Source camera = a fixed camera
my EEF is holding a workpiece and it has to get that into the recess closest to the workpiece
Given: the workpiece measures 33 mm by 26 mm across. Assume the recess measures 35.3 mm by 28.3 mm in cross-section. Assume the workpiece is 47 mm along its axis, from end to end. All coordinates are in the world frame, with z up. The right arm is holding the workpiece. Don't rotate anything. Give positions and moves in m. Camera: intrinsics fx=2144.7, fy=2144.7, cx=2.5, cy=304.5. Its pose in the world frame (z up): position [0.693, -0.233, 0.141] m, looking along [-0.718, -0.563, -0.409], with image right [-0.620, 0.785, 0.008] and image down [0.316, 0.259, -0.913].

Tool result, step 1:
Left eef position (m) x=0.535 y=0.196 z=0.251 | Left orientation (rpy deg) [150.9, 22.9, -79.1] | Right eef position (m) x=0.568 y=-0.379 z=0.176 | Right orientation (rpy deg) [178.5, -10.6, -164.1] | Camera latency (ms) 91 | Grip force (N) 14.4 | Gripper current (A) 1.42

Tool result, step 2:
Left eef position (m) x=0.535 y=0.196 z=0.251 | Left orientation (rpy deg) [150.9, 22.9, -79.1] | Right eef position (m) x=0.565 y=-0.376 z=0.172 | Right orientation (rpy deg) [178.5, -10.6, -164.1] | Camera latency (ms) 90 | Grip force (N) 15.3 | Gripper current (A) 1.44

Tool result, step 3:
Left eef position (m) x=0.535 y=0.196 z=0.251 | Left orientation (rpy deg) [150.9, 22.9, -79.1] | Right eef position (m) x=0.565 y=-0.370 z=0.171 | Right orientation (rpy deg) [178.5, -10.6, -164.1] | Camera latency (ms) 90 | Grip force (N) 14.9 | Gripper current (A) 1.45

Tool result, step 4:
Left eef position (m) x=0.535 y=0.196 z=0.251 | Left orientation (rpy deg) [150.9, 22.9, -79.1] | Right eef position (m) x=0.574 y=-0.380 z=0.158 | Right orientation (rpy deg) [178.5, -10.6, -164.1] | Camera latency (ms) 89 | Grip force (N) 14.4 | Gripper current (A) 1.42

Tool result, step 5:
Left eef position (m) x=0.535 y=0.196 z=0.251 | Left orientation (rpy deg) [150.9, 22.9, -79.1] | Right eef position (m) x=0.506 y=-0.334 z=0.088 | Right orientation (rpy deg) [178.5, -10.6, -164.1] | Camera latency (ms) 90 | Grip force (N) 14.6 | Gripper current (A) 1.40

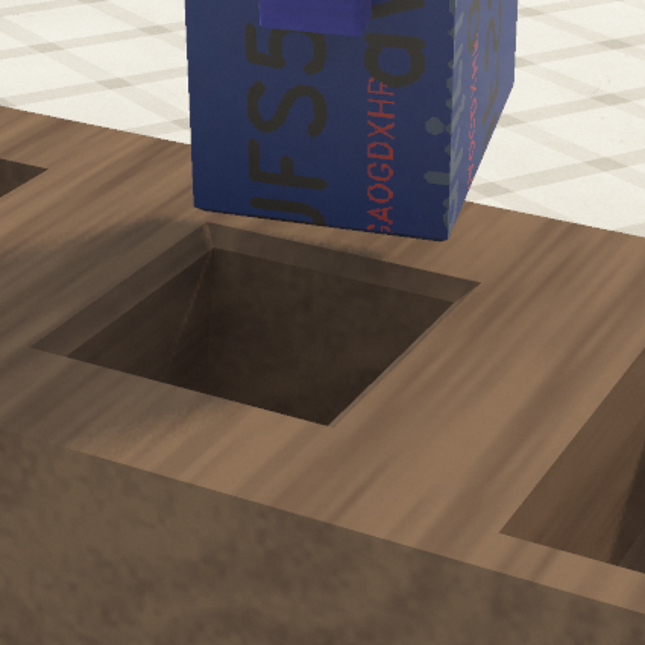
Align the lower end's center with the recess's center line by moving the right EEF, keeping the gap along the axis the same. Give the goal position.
x=0.524 y=-0.334 z=0.088
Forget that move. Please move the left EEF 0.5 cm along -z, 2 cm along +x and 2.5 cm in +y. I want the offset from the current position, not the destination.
x=0.020 y=0.025 z=-0.005
